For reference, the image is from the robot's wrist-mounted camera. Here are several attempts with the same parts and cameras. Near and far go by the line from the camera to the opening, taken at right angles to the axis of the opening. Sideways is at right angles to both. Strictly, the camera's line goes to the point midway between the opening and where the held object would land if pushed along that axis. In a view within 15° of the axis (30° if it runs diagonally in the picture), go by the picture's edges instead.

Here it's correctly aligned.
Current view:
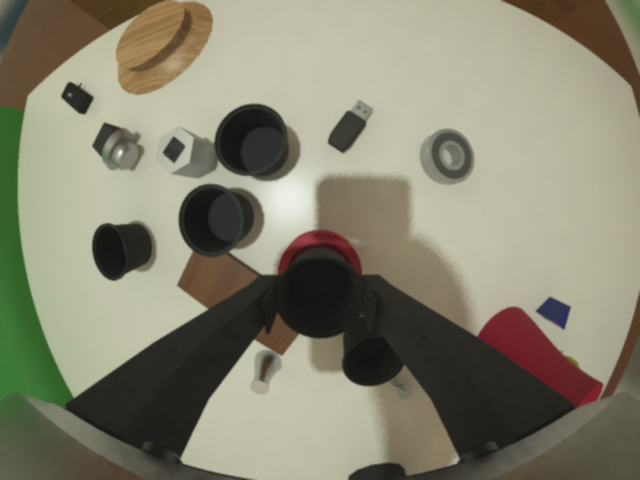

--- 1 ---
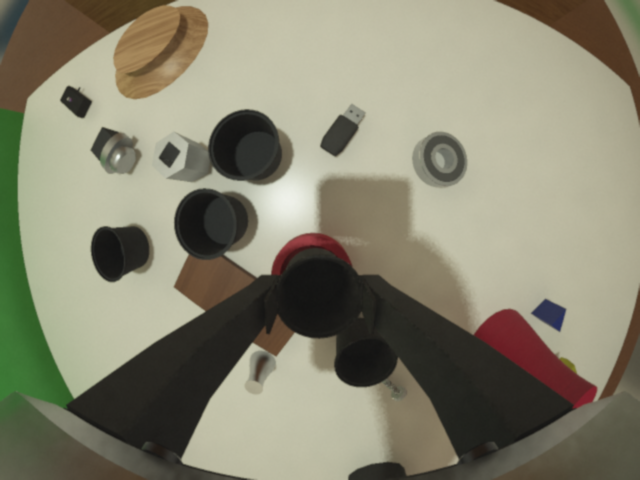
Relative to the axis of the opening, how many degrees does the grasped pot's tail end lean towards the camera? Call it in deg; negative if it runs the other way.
0
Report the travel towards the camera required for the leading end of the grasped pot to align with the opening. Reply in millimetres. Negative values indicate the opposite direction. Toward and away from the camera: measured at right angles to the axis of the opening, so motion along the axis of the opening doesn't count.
-2.5
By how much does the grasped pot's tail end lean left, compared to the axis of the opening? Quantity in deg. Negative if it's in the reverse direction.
-5
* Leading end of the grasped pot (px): [315, 277]

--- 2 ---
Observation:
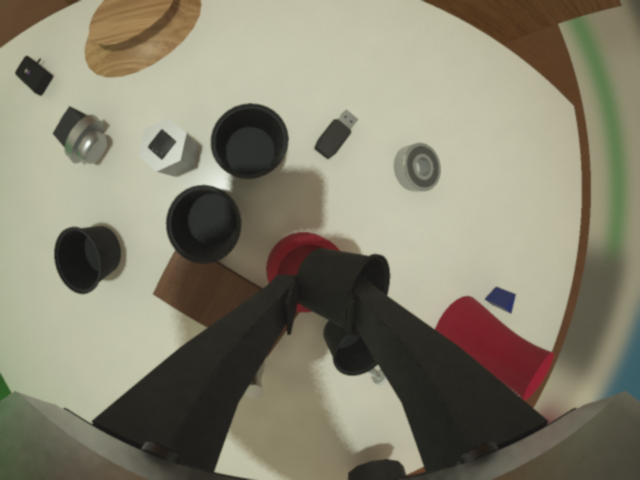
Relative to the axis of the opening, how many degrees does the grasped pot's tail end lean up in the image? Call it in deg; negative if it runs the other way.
-3
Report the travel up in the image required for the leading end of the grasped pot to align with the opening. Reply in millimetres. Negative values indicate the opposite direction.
-4.4
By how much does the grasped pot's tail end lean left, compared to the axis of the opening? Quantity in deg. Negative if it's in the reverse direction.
-33
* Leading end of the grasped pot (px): [317, 278]

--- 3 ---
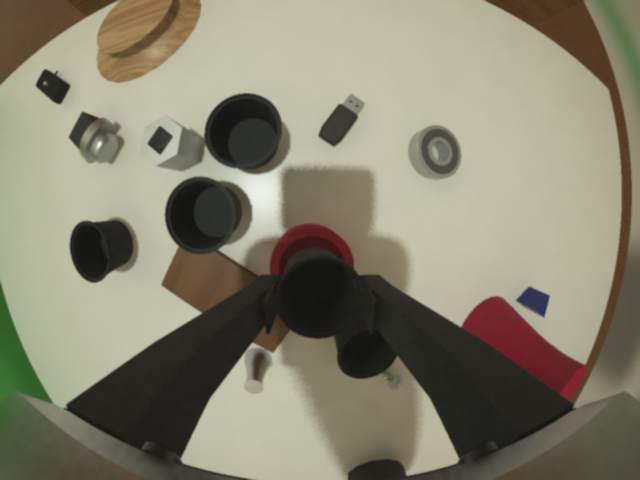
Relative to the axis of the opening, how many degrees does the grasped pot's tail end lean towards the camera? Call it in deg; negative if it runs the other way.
0
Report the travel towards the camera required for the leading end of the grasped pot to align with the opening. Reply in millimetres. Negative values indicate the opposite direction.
3.0
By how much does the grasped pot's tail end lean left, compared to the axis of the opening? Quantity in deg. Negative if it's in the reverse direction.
0
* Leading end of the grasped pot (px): [313, 276]

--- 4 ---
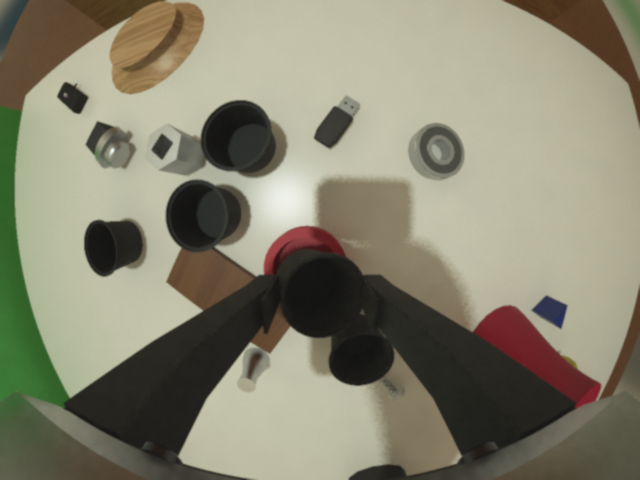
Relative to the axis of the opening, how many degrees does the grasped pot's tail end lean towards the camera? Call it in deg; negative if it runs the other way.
5
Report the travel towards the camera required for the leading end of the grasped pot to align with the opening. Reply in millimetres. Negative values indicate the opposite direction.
3.3
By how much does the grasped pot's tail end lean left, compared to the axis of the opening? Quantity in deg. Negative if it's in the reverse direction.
-18
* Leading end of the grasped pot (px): [305, 278]

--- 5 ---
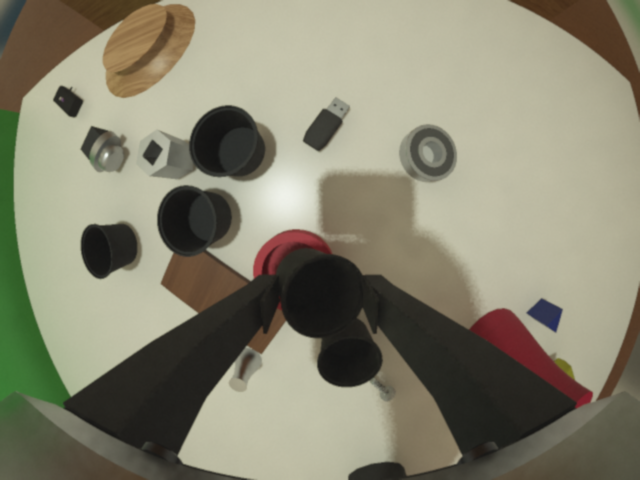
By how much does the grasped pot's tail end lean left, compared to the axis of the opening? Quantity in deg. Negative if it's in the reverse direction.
-19
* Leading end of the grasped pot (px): [305, 277]

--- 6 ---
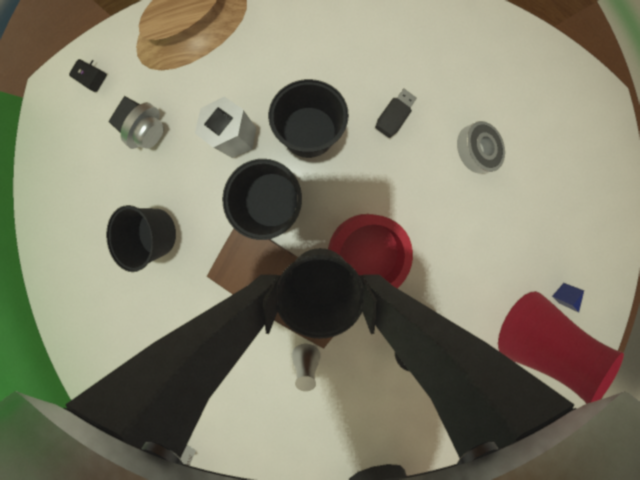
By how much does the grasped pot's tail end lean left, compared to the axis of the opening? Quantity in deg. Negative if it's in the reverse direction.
2
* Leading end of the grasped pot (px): [320, 277]

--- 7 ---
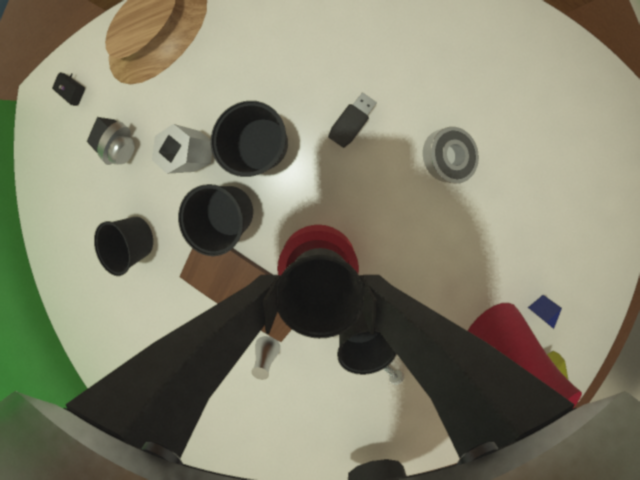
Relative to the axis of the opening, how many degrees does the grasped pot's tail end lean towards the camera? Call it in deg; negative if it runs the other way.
7
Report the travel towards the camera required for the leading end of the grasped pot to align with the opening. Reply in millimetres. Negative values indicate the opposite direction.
-0.4
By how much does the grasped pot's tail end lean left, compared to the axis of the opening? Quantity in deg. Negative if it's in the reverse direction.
0
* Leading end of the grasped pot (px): [320, 277]
